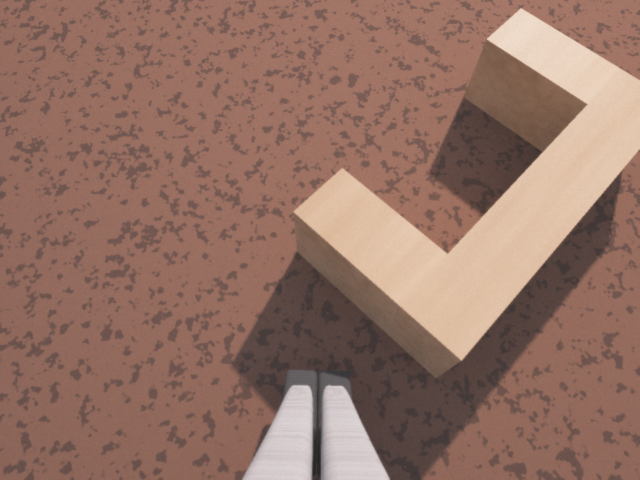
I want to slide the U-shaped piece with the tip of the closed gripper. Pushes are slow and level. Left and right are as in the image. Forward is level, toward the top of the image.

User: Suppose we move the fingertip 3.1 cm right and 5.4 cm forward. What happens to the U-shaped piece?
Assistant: It slides, and turns clockwise by about 10° (seen from above).
